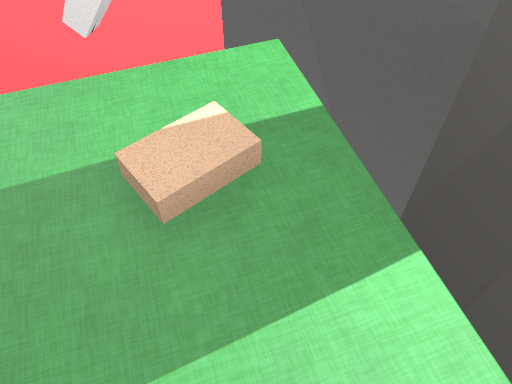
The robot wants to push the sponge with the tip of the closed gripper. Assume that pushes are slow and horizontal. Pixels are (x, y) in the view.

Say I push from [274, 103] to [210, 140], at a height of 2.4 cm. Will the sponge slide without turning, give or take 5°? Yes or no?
Yes

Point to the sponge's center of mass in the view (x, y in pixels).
[190, 158]
